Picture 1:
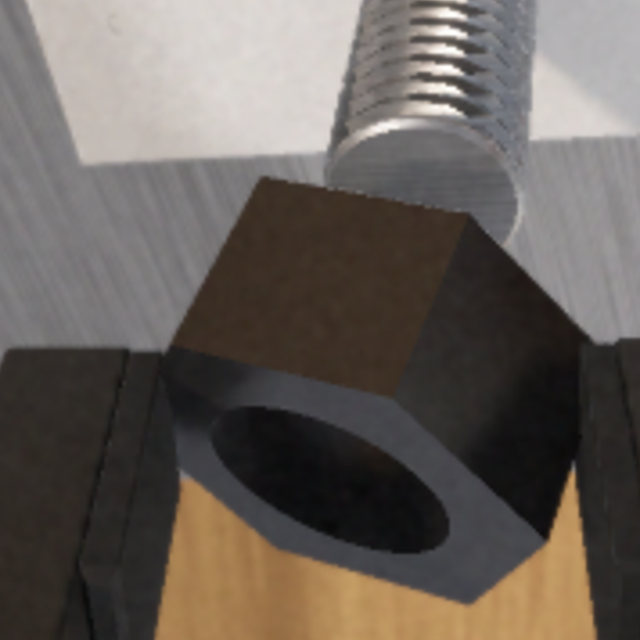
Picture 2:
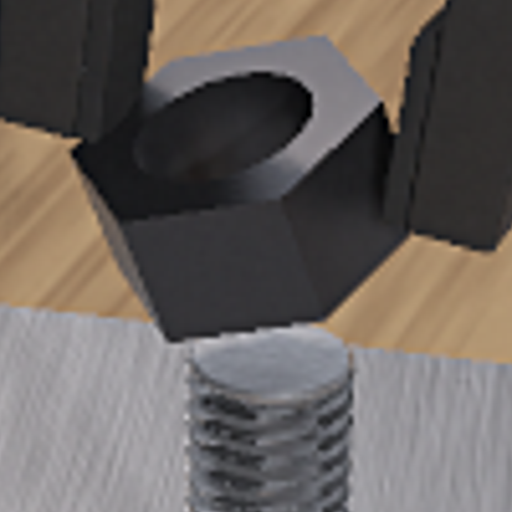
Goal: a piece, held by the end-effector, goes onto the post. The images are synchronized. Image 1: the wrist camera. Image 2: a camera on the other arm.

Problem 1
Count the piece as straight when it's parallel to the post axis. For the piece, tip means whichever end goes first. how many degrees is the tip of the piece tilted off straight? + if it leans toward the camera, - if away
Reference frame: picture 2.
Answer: -8°
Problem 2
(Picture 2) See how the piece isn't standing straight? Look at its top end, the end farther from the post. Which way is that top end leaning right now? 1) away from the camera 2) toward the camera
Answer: 2
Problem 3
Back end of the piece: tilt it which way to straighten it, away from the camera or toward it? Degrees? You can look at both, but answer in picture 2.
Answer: Away from the camera, 8°
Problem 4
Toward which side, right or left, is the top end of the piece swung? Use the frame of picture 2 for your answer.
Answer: left
